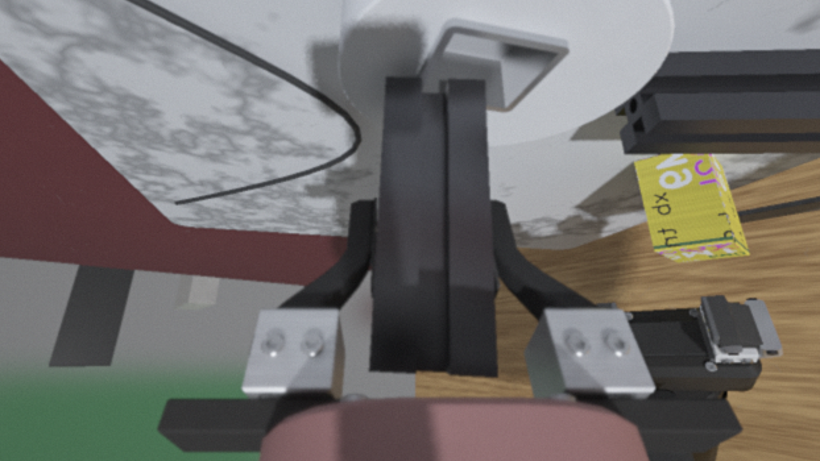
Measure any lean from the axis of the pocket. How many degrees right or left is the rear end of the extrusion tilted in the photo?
2° left.
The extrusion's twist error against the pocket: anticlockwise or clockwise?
The twist error is anticlockwise.
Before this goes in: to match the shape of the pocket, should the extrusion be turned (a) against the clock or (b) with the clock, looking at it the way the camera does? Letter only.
b
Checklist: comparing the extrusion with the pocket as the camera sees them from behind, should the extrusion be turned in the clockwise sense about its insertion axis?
Yes
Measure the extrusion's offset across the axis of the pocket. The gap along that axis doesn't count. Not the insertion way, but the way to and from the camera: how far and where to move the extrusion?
11.4 mm closer to the camera
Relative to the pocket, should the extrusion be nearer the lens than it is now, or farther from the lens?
Nearer
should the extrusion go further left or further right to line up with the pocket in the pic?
further right
